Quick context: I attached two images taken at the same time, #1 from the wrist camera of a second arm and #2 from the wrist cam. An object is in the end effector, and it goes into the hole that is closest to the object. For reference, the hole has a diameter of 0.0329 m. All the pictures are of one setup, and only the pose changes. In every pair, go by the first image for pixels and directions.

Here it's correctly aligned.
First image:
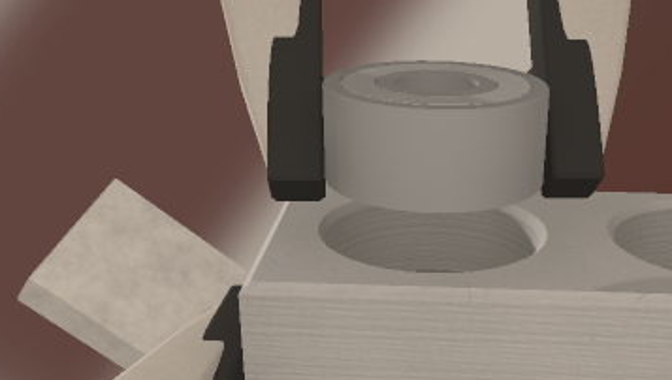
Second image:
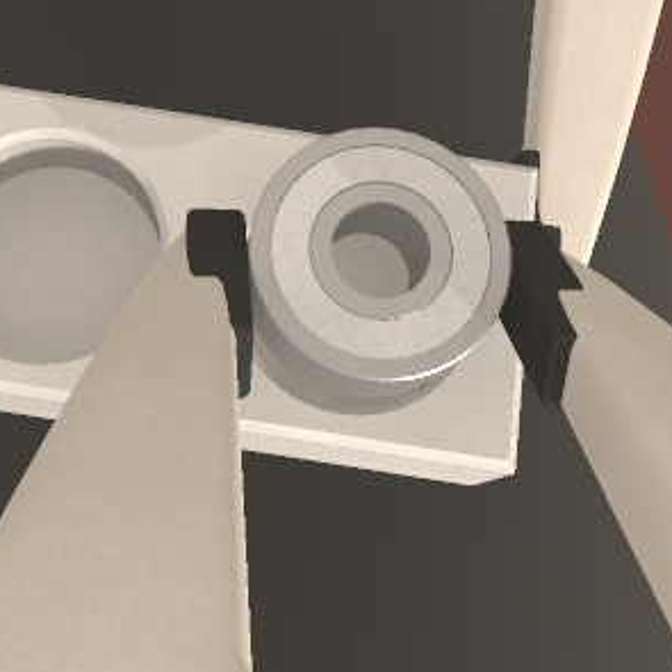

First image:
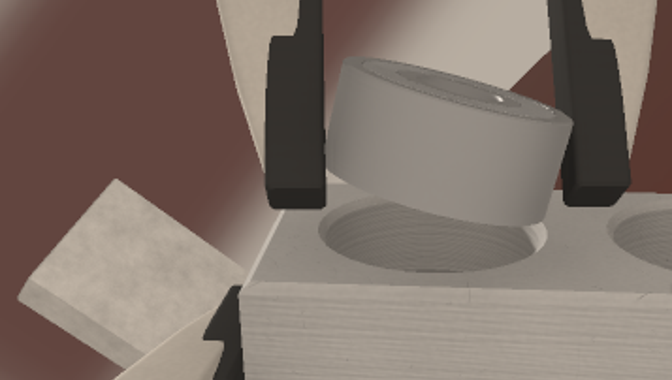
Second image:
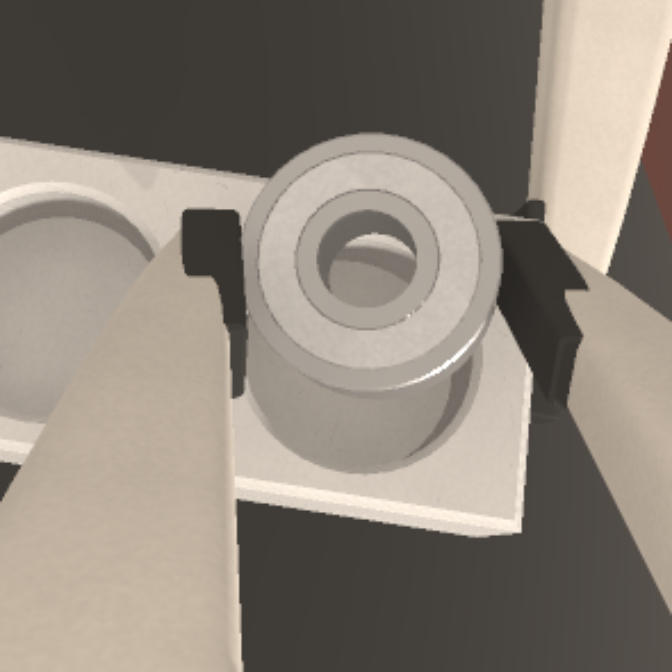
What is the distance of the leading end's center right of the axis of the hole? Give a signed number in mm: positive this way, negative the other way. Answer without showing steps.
0.1

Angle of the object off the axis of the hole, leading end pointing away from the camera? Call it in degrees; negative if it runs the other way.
-5
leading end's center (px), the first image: [434, 185]
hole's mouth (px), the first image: [433, 227]
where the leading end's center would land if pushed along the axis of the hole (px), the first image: [433, 246]
